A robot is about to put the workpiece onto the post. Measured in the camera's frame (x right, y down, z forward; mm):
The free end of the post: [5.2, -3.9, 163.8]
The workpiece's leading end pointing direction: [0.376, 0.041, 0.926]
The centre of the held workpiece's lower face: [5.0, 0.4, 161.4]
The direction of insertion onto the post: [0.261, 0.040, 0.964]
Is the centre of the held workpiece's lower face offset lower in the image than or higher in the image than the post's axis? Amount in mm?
Lower, 4.4 mm
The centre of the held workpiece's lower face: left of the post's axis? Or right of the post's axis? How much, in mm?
Right, 0.4 mm
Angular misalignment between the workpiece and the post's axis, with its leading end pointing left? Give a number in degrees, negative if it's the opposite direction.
-7
